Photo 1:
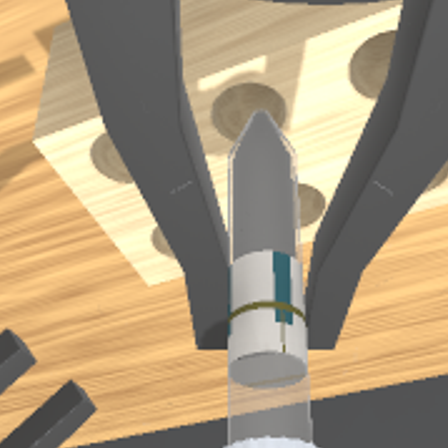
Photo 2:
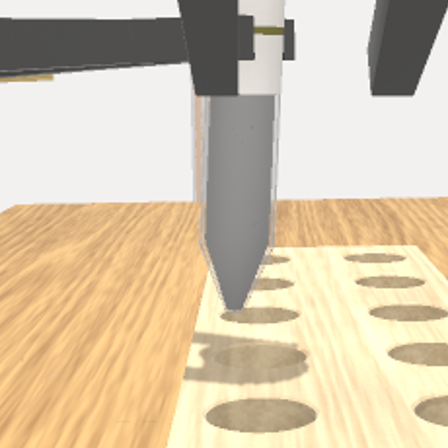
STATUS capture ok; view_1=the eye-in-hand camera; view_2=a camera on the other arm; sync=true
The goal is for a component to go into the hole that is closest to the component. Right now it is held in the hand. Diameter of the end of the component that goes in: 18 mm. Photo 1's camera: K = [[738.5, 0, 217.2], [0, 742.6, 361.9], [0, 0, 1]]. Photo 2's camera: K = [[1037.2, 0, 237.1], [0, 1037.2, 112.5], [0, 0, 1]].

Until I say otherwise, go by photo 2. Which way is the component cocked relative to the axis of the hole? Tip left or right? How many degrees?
3 deg left

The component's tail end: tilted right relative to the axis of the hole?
yes

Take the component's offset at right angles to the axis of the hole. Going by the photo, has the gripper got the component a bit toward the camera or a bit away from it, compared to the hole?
A bit away from the camera, 5.6 mm.

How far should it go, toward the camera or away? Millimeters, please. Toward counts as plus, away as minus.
+5.6 mm
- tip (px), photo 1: [260, 115]
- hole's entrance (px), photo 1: [249, 116]
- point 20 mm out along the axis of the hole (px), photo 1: [250, 164]
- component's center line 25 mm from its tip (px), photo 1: [262, 185]
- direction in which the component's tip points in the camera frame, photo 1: [0.01, -0.88, 0.48]
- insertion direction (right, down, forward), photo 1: [0.00, -0.84, 0.54]
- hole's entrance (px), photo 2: [260, 354]
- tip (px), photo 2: [234, 311]
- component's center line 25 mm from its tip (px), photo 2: [238, 207]
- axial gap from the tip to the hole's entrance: 9.1 mm
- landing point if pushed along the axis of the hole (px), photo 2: [234, 348]
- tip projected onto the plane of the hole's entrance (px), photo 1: [259, 93]

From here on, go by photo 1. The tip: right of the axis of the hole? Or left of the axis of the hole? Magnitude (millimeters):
3.3 mm right

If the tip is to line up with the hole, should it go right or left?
left
